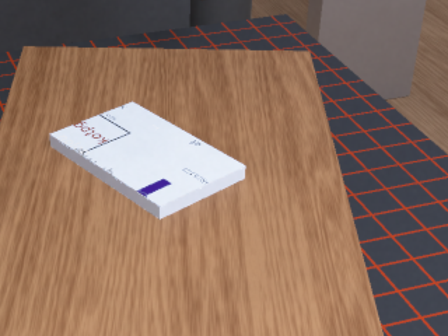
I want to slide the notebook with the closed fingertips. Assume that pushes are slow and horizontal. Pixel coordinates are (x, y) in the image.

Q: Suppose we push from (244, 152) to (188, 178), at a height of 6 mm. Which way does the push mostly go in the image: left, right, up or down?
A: left

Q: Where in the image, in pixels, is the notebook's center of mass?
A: (145, 155)

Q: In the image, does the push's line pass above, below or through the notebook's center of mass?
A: Below it

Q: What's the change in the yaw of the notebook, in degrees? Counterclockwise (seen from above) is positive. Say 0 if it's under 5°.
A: -27
